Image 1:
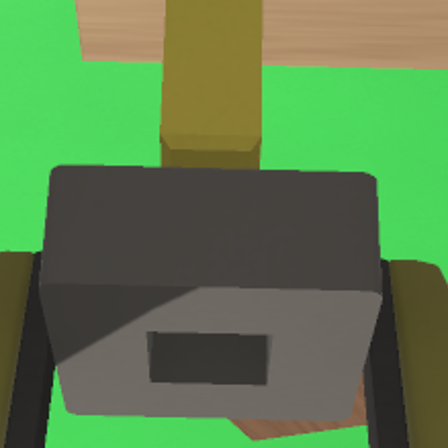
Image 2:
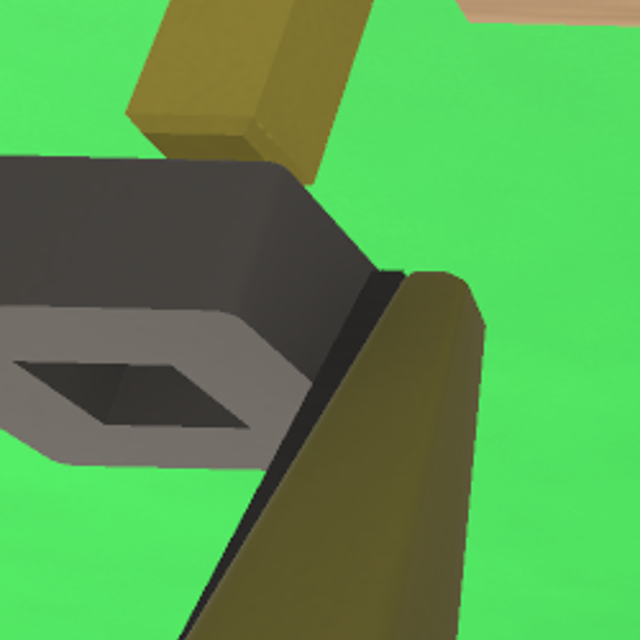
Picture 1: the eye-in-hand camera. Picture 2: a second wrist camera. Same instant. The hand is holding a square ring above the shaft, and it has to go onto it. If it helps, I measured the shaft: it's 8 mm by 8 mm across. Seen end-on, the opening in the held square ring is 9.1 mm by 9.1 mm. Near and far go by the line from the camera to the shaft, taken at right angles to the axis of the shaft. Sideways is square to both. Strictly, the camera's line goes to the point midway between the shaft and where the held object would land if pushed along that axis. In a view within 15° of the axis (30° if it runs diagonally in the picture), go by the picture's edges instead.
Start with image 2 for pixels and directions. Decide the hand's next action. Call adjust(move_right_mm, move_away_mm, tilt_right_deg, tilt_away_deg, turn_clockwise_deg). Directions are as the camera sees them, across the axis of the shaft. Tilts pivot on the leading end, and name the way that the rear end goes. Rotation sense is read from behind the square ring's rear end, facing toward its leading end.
adjust(-0.2, 0.2, 0, 0, 0)
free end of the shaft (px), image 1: (210, 172)
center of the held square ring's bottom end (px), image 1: (212, 247)
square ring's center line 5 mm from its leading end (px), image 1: (210, 304)
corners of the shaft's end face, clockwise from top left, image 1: (170, 149), (250, 151), (247, 193), (171, 191)
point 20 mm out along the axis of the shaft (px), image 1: (204, 401)
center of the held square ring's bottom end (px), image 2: (187, 255)
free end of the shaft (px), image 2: (218, 161)
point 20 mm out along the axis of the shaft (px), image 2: (114, 448)
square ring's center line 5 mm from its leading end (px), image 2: (162, 326)
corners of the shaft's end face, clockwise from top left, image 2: (141, 133), (242, 135), (290, 188), (195, 186)
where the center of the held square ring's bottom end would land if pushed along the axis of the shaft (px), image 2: (222, 160)
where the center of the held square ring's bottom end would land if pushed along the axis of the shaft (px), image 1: (213, 171)

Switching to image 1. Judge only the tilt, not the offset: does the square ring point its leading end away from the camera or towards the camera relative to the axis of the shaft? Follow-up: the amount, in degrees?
0°

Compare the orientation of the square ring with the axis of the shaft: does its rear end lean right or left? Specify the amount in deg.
0°
